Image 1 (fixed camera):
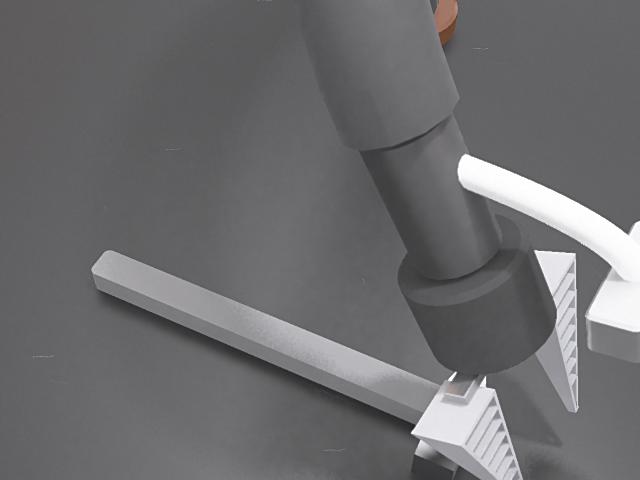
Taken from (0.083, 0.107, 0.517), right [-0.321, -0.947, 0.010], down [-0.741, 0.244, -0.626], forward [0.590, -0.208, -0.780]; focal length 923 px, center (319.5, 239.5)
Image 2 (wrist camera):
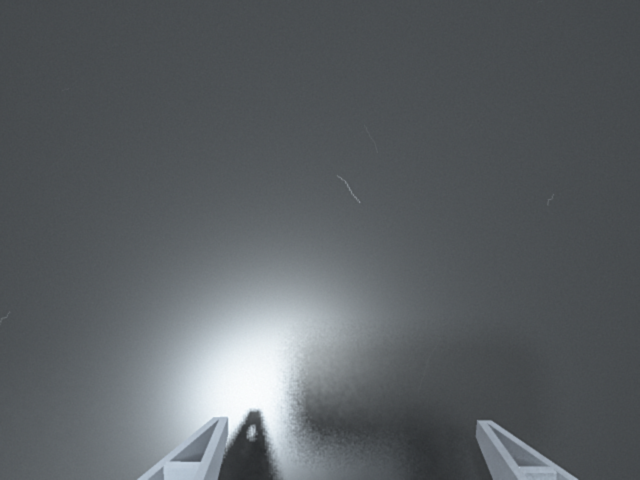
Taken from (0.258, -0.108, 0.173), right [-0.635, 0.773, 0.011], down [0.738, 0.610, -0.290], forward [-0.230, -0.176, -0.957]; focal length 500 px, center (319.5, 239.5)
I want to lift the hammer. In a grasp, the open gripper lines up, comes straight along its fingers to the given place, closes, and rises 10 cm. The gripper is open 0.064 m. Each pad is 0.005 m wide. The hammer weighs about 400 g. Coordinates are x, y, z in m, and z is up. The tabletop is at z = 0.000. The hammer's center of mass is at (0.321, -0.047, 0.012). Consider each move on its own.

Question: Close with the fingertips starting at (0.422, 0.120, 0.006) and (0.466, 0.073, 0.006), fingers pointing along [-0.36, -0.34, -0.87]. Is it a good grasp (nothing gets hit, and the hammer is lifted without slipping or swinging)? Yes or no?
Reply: No

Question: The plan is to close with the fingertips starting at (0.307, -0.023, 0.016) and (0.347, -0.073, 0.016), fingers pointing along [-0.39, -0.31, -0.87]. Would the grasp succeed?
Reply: Yes.

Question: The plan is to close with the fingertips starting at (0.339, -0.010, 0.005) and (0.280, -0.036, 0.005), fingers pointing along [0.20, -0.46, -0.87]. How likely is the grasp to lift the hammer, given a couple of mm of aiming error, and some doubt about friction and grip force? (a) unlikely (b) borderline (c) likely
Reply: a
